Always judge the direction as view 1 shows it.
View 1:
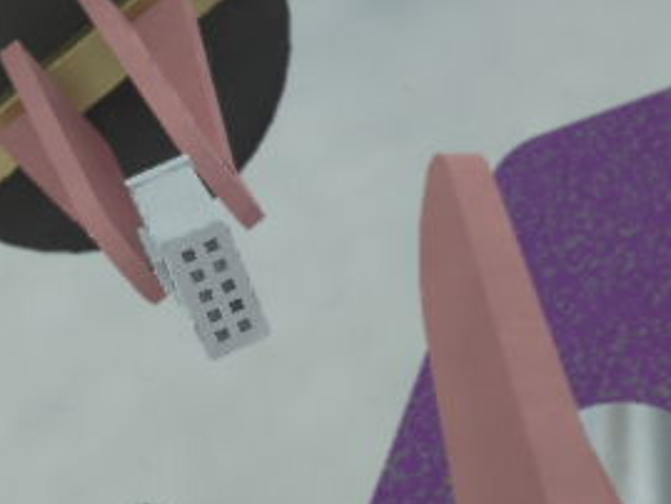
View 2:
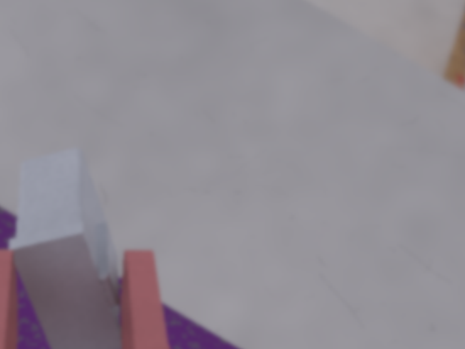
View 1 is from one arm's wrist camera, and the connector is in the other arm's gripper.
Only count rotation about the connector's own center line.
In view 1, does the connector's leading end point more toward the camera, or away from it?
toward
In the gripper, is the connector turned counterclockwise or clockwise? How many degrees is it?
clockwise, 17°
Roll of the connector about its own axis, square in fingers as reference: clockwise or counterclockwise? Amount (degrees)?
clockwise, 17°
